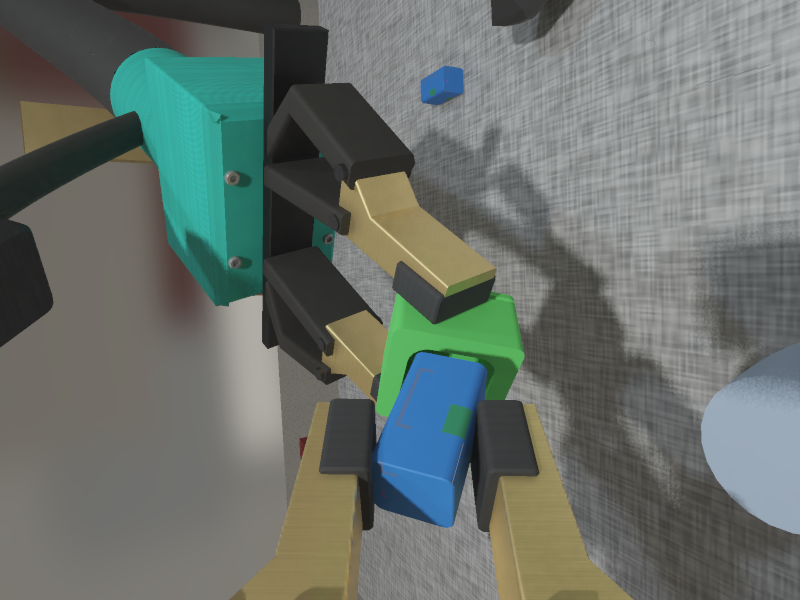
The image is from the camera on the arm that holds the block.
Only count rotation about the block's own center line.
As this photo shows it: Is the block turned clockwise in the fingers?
No

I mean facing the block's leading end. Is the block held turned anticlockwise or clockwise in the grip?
Clockwise
